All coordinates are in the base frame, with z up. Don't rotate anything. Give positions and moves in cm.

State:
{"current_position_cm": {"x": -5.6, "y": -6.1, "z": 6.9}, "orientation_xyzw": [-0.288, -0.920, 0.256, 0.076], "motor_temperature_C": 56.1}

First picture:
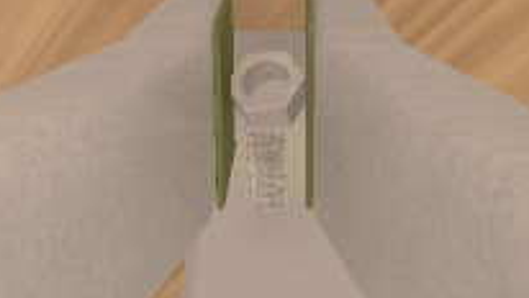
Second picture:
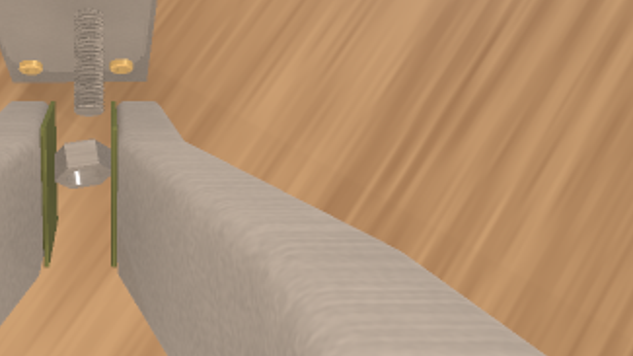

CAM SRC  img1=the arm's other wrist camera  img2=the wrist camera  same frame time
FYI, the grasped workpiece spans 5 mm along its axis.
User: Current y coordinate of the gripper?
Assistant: -6.1
